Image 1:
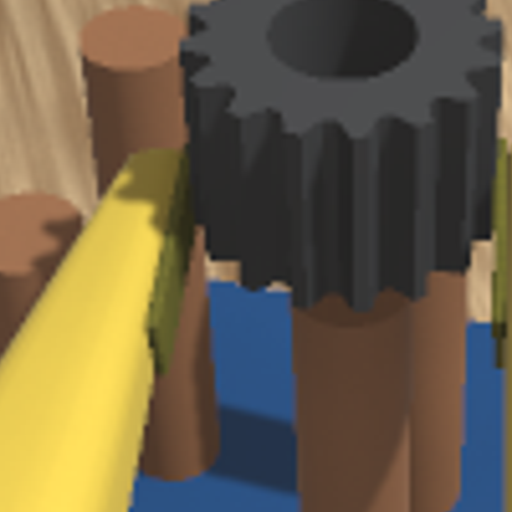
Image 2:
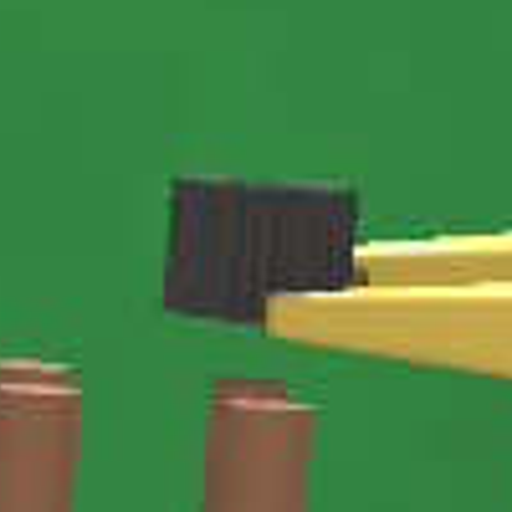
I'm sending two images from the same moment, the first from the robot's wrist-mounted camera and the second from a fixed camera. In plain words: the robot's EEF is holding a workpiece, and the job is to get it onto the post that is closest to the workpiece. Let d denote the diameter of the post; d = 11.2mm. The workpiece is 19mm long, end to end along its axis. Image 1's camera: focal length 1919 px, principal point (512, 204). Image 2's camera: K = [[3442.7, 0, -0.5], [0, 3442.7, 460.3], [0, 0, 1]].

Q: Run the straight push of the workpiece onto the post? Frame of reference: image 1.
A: Yes. It's lined up and straight, so guide it straight on.
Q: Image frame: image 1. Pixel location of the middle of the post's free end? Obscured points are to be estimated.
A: (351, 284)
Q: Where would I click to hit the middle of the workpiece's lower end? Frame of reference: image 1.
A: (346, 206)
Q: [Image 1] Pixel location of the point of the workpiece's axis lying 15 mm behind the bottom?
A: (343, 71)
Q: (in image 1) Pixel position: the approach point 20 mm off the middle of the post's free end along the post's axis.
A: (348, 113)
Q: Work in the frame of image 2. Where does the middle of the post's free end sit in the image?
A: (249, 380)
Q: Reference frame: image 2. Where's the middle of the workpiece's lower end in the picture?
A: (254, 316)
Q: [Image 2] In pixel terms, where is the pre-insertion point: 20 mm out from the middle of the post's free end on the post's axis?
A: (260, 240)
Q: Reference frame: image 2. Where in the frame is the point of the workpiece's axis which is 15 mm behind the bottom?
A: (263, 210)
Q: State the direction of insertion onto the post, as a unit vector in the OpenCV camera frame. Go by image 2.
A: [-0.07, 0.99, 0.13]
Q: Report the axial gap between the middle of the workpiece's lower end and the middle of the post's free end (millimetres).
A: 9 mm
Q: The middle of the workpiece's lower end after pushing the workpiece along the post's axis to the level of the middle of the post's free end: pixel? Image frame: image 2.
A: (249, 381)
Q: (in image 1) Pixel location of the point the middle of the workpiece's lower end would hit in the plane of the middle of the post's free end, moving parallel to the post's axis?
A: (347, 283)
